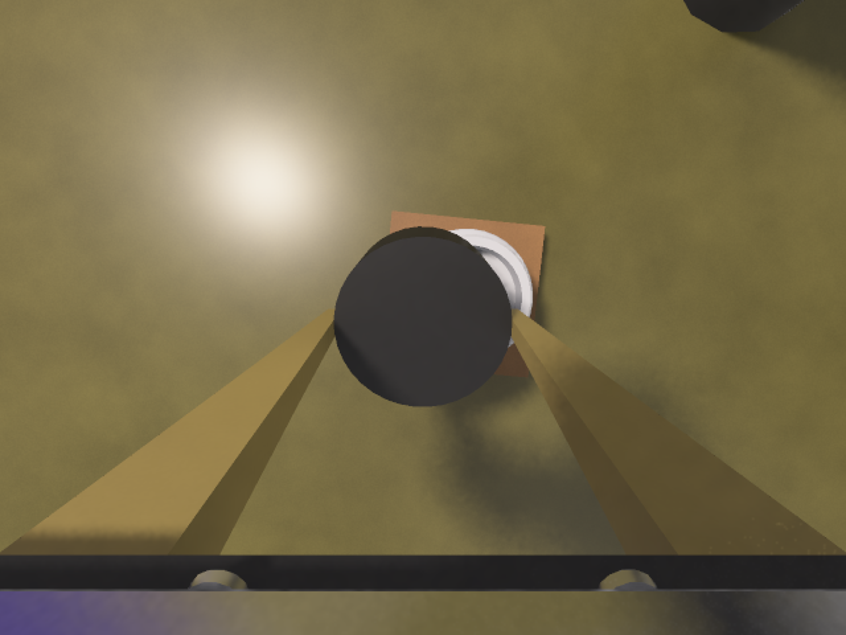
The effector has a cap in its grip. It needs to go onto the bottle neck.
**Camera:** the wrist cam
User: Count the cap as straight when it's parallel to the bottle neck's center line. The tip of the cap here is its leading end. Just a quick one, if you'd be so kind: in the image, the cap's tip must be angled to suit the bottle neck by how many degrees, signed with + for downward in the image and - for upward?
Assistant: +13°
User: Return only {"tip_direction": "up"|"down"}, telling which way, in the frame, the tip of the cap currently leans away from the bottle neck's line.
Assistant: {"tip_direction": "up"}
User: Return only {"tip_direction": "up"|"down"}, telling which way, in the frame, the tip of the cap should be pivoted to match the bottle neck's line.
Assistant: {"tip_direction": "down"}
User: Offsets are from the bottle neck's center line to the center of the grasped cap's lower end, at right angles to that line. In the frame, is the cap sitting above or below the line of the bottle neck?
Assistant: Below
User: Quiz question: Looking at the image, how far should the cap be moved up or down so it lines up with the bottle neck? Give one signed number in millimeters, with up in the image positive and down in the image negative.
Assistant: +1.0 mm
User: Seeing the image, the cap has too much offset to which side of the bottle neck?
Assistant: The left
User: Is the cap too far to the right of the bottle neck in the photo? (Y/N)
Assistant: N
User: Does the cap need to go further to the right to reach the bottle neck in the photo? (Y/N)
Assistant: Y
